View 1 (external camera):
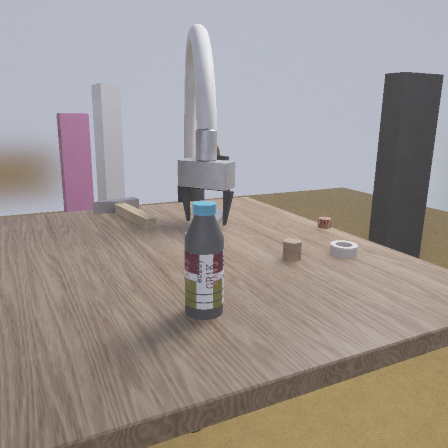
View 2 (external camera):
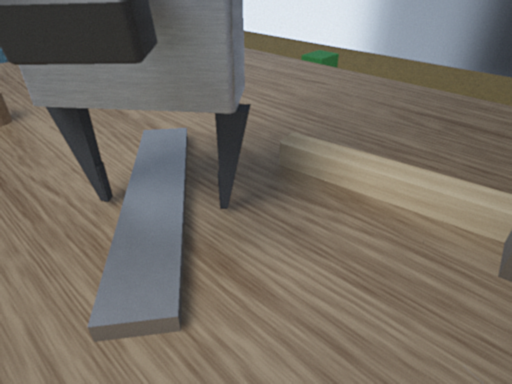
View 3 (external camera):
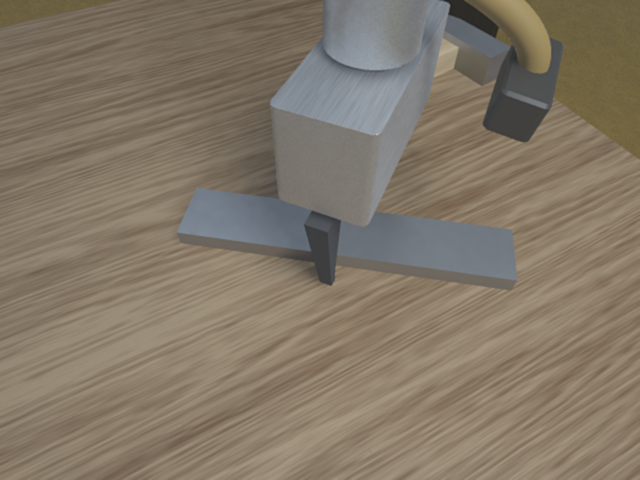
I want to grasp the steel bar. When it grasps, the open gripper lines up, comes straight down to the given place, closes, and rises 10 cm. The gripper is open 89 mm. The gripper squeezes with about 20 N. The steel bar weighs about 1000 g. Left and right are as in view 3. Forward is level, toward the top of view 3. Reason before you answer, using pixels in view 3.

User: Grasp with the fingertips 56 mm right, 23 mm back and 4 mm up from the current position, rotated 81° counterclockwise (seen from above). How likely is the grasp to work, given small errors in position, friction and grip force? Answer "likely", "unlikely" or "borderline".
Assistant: Open fingertips: (376, 227) and (492, 283)
Their height above the table: 8 mm
Way in: a finger hits the steel bar at (373, 226).
Answer: unlikely
